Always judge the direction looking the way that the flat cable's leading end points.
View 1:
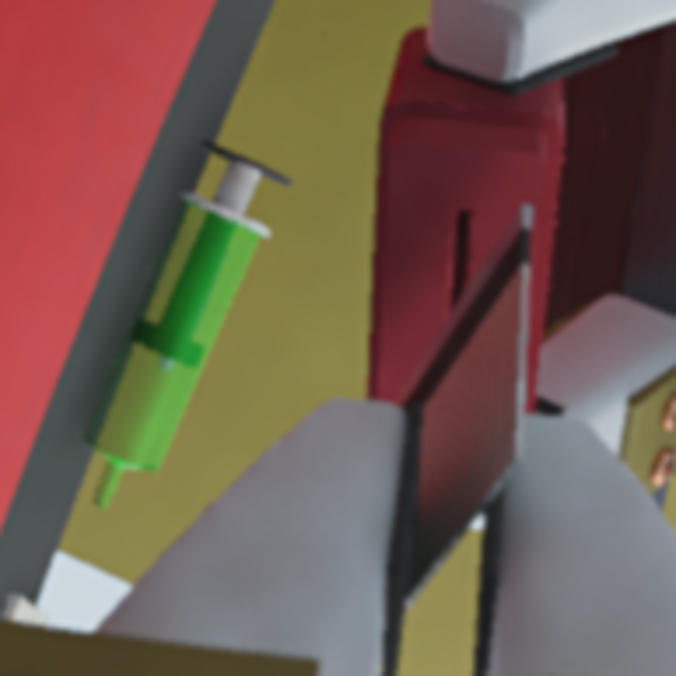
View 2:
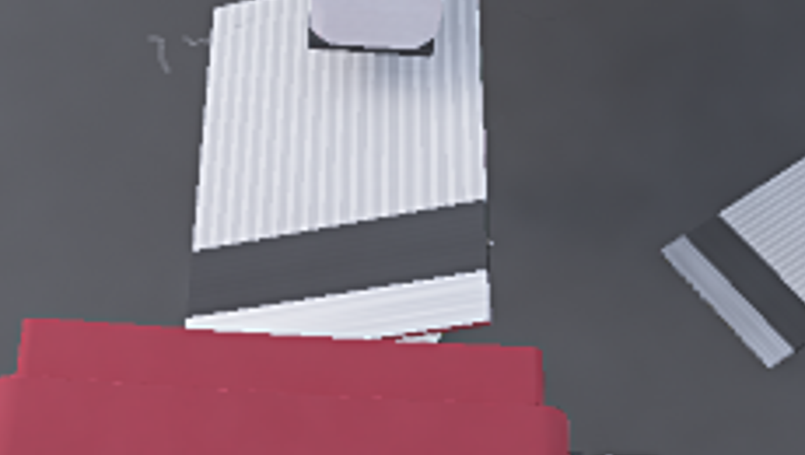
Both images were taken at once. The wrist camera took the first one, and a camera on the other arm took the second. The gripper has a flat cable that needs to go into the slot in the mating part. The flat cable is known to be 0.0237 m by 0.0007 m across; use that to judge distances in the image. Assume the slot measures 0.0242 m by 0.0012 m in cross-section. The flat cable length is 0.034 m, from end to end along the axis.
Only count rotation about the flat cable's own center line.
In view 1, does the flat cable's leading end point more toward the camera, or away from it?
away
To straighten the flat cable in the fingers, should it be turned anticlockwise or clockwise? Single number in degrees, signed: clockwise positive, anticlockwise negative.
-26
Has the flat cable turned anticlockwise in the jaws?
no
